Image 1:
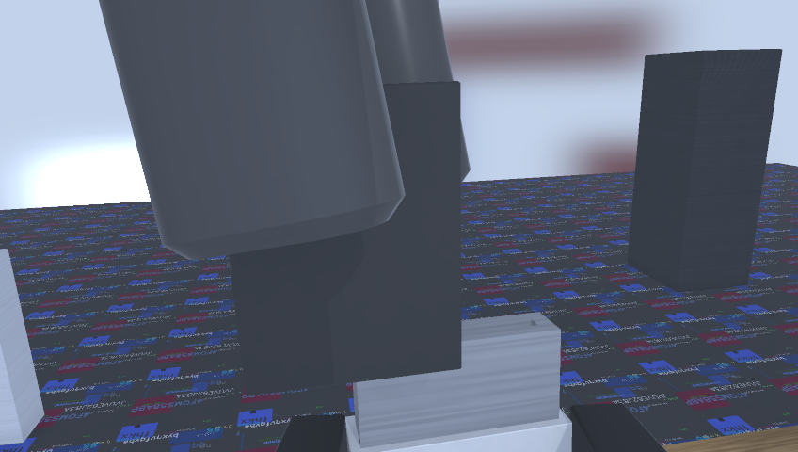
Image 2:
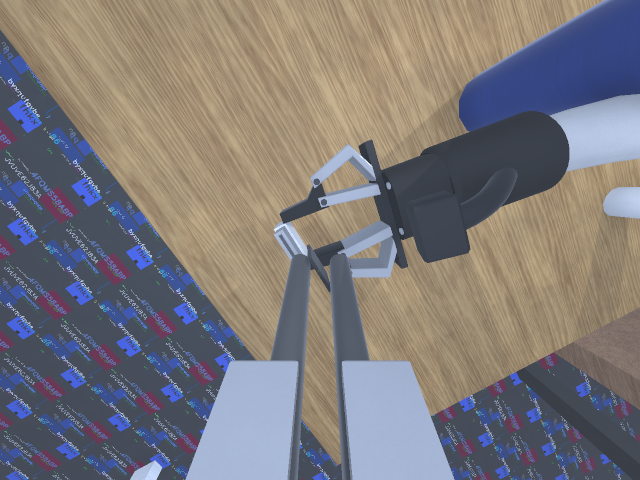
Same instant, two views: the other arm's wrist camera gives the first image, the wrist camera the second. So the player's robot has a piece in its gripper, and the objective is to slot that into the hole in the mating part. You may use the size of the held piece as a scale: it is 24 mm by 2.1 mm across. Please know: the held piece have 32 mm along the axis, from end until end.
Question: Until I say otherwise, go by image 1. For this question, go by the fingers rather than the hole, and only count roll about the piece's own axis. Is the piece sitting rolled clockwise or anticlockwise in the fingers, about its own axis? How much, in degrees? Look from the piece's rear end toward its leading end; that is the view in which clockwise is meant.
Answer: 30° anticlockwise

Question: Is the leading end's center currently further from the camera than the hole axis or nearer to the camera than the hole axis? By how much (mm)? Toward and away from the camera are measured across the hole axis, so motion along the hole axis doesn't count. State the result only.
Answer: 16.0 mm nearer

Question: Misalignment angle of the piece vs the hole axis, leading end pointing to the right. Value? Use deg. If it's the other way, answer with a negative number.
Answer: -1

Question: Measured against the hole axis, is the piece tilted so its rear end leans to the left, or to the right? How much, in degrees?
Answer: 1° right

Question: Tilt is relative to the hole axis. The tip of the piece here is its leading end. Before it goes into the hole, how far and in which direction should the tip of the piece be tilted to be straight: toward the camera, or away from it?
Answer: 3° toward the camera
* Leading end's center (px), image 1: (356, 378)
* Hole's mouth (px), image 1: (453, 331)
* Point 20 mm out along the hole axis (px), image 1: (450, 191)
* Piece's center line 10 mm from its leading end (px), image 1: (351, 295)
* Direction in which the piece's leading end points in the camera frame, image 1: [0.03, 0.96, 0.26]
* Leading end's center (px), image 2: (316, 258)
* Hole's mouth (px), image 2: (289, 249)
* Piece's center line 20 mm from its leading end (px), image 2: (319, 268)
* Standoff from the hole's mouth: 1.7 mm
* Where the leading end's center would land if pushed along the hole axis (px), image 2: (316, 257)
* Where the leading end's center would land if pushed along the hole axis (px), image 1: (357, 391)
